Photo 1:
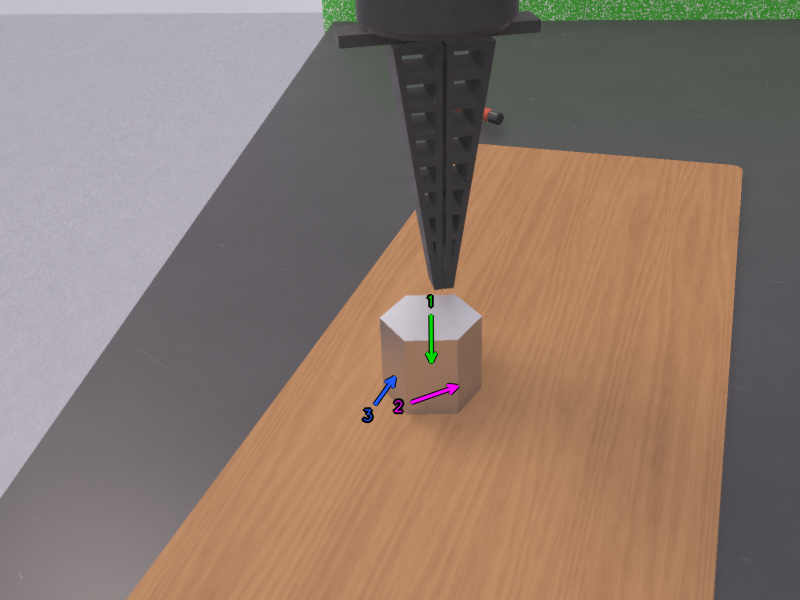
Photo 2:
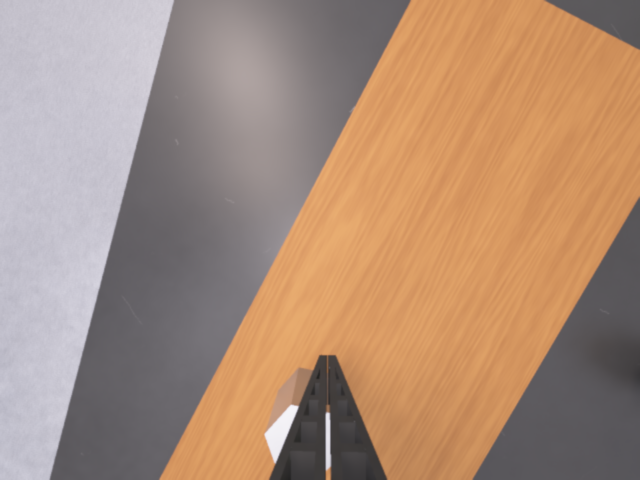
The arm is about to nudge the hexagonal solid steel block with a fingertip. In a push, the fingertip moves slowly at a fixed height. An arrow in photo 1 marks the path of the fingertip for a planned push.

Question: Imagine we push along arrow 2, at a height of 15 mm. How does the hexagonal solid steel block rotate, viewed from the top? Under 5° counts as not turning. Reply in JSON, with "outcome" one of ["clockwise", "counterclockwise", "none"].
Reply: {"outcome": "counterclockwise"}
